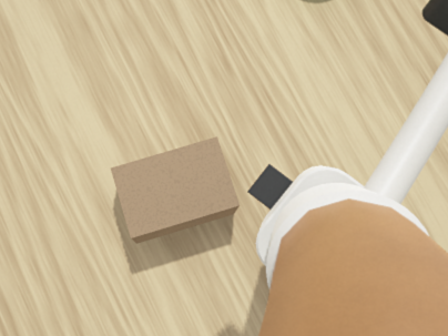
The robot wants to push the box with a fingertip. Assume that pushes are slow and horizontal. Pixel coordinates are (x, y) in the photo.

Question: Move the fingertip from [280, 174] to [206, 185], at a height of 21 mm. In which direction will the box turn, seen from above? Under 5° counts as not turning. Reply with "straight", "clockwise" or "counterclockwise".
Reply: straight
